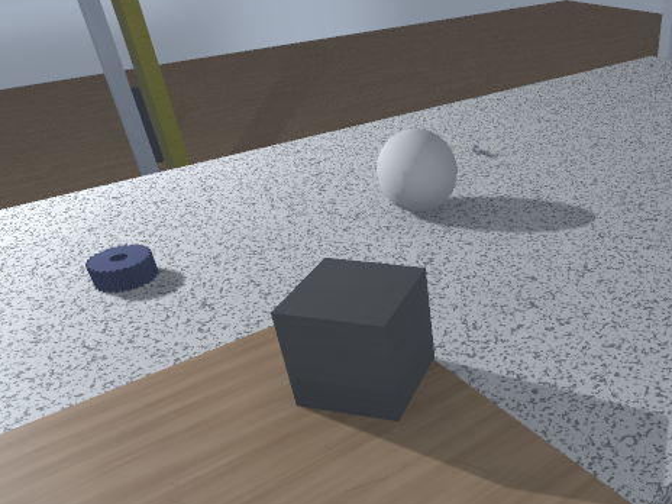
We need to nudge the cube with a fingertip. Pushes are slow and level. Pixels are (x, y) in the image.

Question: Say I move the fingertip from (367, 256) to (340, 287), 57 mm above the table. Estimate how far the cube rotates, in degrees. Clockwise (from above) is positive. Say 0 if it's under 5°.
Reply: -19
